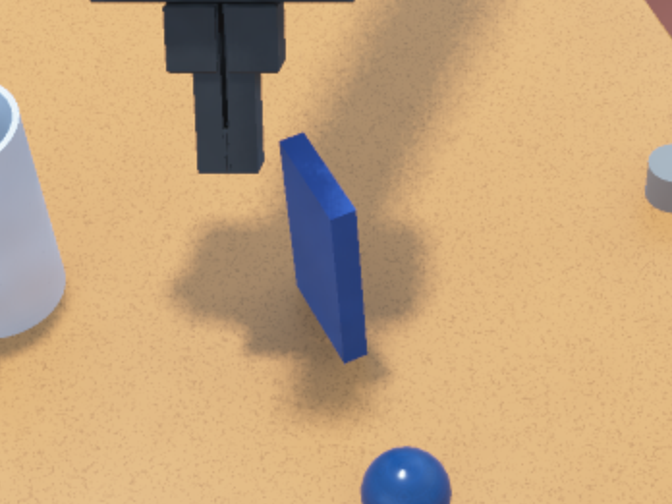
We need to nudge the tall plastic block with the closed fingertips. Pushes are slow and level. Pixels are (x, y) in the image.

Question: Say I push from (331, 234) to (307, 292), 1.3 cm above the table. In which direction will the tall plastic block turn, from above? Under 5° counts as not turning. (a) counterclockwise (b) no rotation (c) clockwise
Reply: a
